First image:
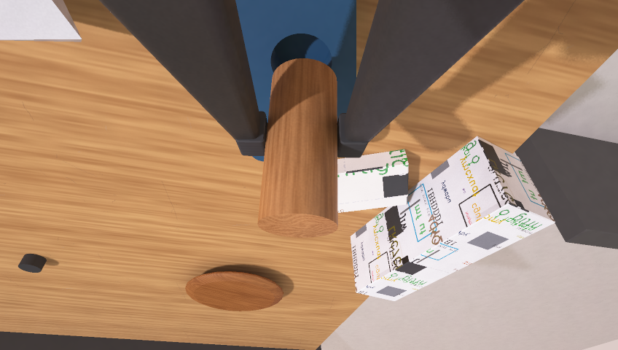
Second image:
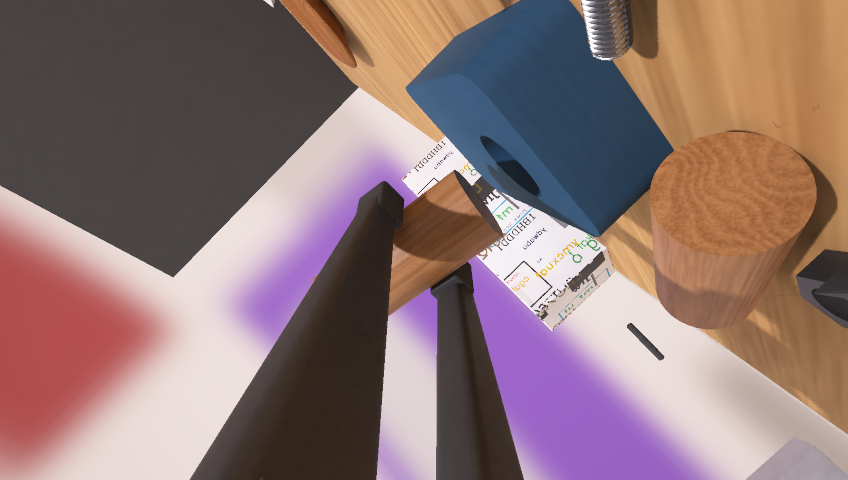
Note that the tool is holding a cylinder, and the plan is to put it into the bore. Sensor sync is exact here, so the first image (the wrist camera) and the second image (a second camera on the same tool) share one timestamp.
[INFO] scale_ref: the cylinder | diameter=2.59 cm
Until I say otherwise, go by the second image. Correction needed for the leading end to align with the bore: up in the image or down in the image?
up
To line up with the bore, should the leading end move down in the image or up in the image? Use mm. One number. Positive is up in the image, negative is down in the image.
1
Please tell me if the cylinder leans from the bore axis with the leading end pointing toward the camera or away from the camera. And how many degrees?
toward, 12 degrees
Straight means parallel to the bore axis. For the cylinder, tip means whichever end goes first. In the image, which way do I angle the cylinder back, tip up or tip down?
Tip up
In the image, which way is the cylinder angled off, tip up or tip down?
Tip down
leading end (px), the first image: (304, 82)
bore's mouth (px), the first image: (301, 63)
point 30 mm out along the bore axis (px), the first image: (300, 107)
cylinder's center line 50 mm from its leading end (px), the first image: (299, 198)
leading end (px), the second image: (479, 203)
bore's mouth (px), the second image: (510, 166)
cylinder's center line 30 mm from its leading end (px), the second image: (405, 256)
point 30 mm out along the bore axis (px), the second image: (441, 234)
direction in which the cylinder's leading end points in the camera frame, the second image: [0.78, -0.57, -0.27]
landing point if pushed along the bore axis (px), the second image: (512, 169)
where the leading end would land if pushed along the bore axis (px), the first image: (304, 62)
